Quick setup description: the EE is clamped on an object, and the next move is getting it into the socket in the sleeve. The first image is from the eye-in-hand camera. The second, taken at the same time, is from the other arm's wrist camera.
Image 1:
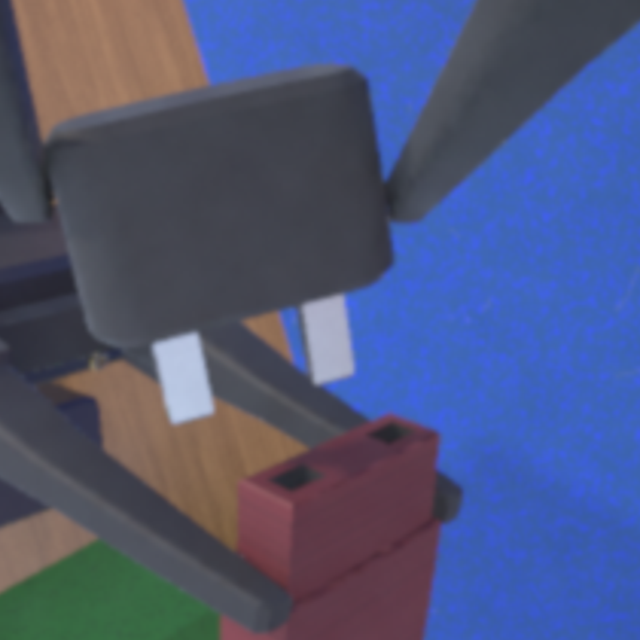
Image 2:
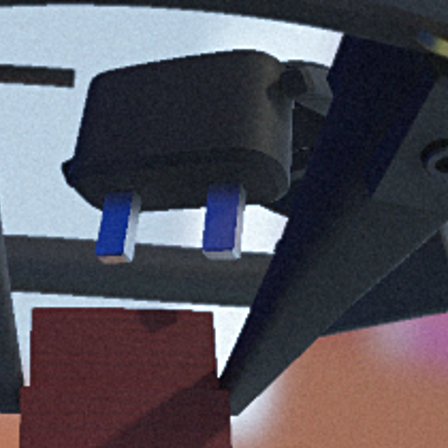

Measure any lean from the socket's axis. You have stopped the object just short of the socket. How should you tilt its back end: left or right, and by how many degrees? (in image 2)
Left, 10°
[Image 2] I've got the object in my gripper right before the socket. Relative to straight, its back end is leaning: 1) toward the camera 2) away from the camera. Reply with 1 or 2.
1
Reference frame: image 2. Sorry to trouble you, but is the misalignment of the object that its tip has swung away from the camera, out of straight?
Yes
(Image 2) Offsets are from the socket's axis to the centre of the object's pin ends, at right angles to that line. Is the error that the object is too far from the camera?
No
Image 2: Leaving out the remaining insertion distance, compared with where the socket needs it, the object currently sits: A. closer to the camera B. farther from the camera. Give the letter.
A
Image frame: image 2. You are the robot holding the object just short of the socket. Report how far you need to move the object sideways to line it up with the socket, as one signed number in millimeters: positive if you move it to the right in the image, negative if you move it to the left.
-9 mm
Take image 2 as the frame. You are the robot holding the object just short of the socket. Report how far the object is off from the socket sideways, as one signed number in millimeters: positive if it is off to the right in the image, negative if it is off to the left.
+9 mm
